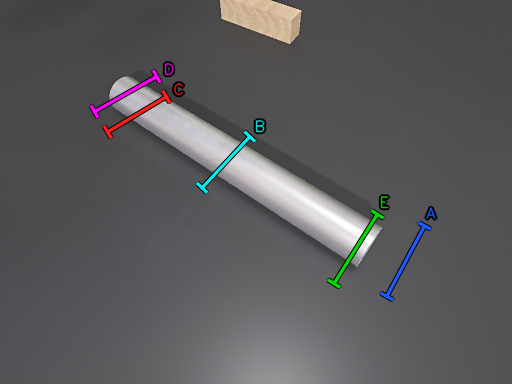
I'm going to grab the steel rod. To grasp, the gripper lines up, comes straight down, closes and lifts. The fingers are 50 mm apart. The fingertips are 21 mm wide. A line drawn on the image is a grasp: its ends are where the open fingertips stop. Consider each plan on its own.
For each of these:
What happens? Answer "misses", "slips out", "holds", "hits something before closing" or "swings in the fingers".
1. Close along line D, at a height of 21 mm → slips out
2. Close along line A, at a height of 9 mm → misses
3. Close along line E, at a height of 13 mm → swings in the fingers
